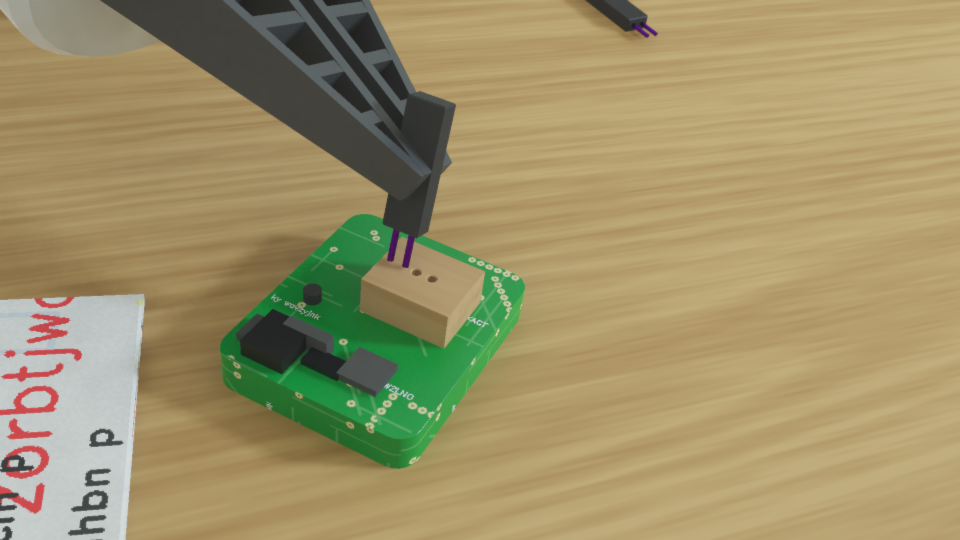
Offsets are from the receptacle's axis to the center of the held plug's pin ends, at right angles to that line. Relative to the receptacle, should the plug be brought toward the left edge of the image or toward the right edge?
It should be brought toward the right edge.
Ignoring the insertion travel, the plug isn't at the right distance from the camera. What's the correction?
Bring it closer to the camera.
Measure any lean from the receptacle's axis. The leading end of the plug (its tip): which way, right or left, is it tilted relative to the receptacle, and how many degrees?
Left, 6.3°
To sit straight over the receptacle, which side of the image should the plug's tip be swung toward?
Right
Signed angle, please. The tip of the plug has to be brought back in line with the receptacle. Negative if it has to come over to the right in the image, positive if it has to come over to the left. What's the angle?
-6.3°
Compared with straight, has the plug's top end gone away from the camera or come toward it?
Away
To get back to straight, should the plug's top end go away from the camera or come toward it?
Toward
